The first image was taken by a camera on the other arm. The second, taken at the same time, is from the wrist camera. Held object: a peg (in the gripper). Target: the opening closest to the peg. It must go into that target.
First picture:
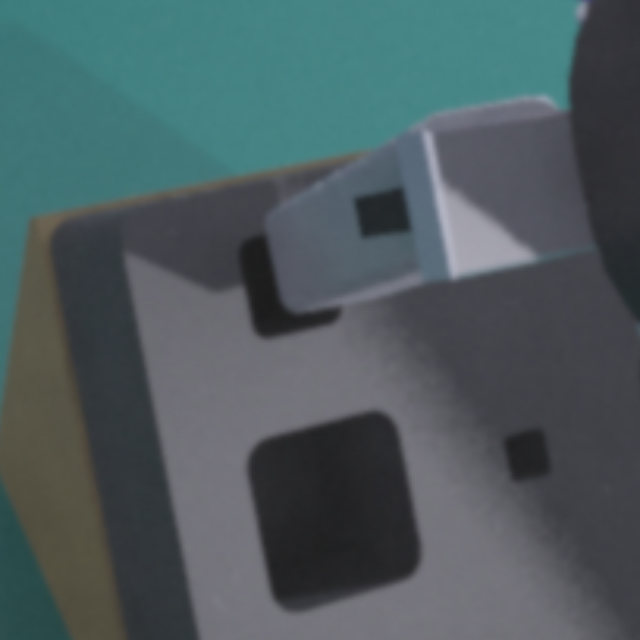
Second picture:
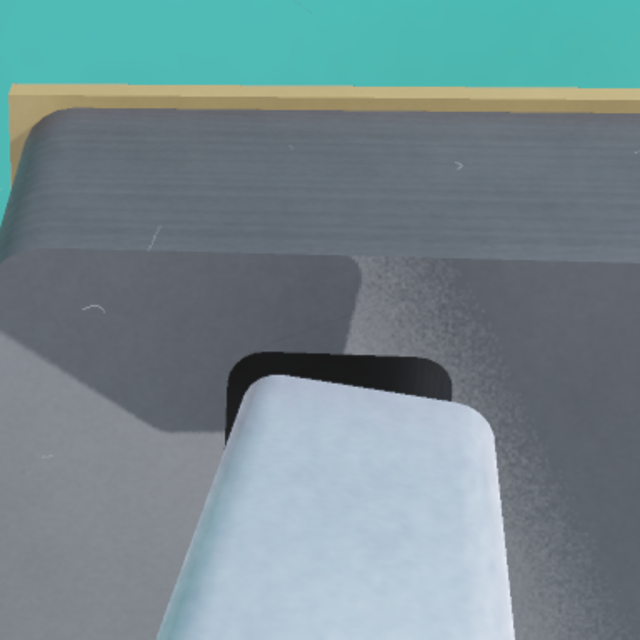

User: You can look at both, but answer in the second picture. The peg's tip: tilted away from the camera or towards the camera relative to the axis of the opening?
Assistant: Away

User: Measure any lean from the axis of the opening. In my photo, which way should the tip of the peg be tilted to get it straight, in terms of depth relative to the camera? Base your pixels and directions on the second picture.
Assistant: Toward the camera

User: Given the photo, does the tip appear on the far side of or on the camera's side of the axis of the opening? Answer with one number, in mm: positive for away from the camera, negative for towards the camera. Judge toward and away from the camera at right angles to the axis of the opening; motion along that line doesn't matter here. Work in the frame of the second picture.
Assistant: -6

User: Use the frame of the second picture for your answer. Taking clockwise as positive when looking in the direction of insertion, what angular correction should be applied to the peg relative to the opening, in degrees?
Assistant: -2°
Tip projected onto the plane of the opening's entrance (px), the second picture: [333, 401]
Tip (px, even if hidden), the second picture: [356, 497]
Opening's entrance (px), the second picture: [333, 448]
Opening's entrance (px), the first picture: [290, 281]
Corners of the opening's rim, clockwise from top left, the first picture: [234, 240], [325, 220], [345, 321], [255, 343]
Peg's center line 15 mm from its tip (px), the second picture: [345, 580]
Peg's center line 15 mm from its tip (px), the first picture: [346, 243]
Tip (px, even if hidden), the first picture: [323, 253]
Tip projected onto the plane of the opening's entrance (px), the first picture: [284, 256]

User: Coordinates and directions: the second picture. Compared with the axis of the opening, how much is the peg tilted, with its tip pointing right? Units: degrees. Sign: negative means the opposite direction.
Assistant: 9

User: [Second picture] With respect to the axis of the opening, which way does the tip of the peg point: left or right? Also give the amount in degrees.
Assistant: 9° right
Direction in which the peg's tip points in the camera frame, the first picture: [-0.07, 0.17, 0.98]
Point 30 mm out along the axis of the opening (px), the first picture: [365, 279]
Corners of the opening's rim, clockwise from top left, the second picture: [228, 350], [456, 358], [435, 542], [221, 530]
